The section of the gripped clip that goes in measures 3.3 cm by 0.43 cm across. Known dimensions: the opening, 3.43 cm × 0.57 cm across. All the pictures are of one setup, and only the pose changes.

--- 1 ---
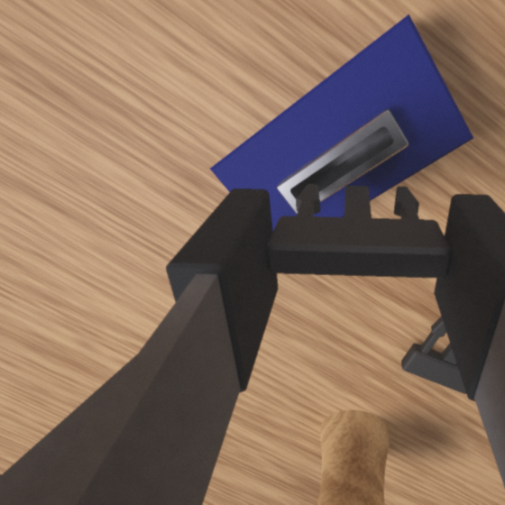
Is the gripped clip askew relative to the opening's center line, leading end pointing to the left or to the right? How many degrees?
4 degrees left
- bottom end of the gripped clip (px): [356, 192]
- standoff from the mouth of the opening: 0.15 cm

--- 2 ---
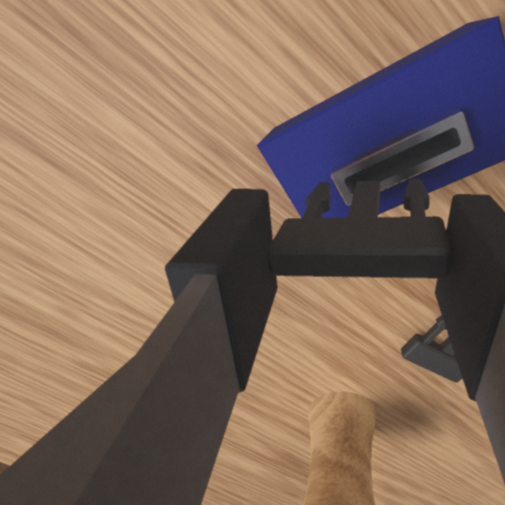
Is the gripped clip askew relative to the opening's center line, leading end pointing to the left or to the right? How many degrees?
7 degrees right
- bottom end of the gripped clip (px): [368, 187]
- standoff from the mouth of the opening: 0.19 cm

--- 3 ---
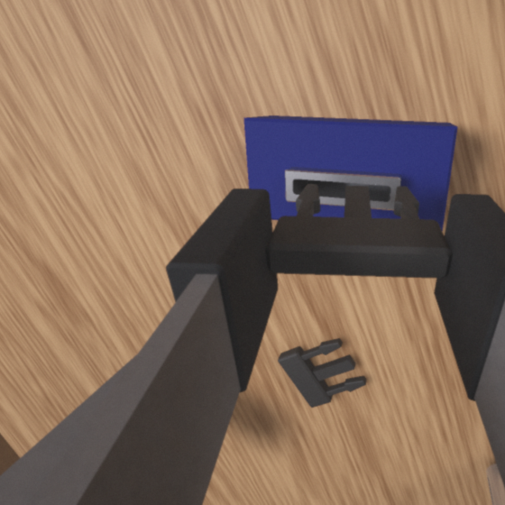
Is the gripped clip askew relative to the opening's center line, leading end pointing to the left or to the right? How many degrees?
9 degrees left
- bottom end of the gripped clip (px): [356, 192]
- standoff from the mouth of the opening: 1.45 cm

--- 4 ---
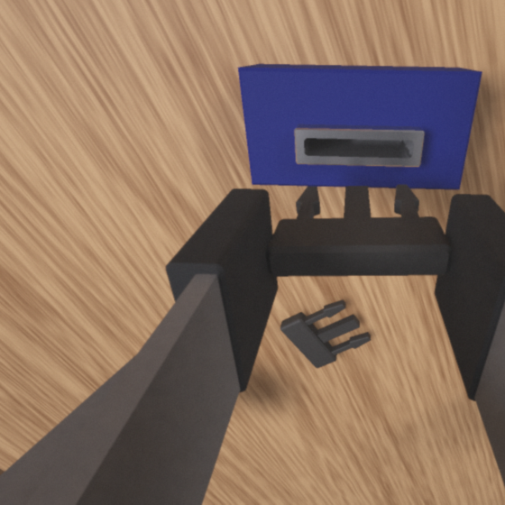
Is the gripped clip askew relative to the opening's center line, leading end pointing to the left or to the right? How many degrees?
0 degrees
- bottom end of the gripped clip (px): [356, 192]
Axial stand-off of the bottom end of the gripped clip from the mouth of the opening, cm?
Hard to tell when looking along the axis: probably 0.90 to 2.10 cm. A side view would settle it.

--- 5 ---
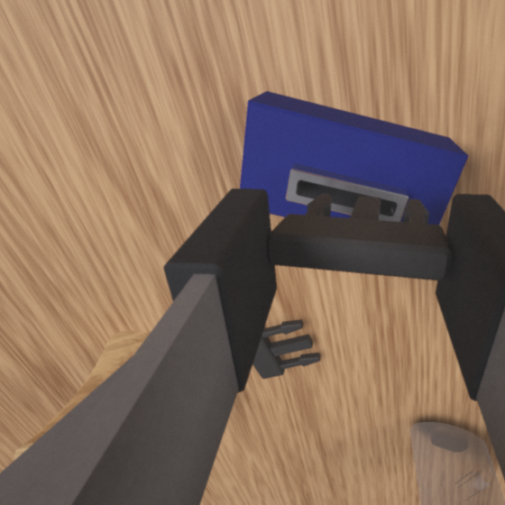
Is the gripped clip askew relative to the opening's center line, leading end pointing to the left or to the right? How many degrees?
7 degrees right
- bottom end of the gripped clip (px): [369, 203]
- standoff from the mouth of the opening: 1.17 cm

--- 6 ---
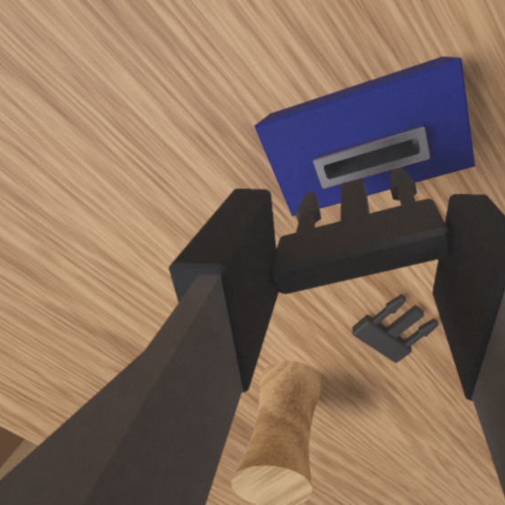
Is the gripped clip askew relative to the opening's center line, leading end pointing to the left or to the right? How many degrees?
1 degree left
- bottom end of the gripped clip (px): [353, 187]
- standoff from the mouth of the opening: 2.36 cm

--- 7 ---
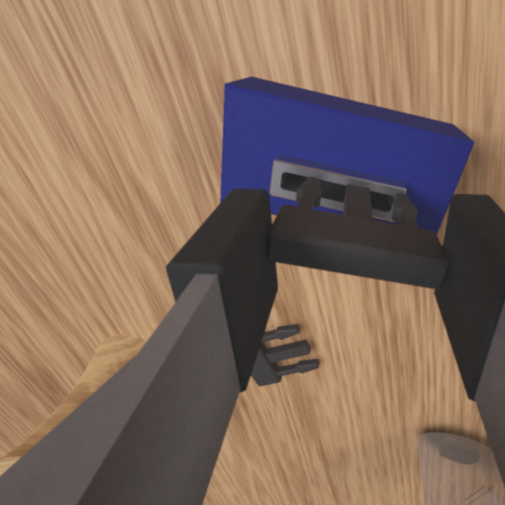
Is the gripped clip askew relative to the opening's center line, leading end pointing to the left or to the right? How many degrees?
1 degree left
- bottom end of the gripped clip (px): [356, 192]
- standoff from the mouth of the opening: 0.10 cm

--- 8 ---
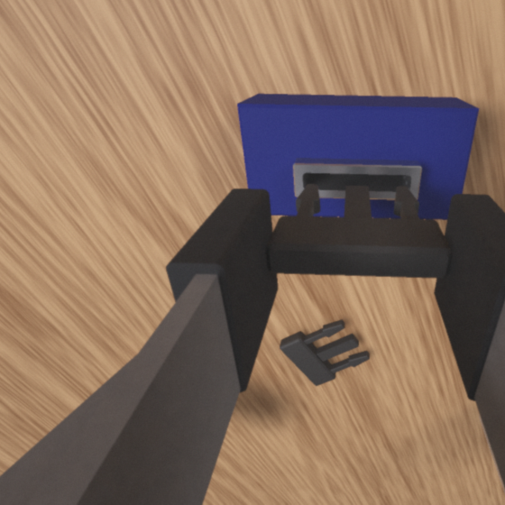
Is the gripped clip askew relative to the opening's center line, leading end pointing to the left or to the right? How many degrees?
0 degrees
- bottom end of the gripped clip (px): [356, 192]
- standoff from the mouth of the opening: 0.81 cm
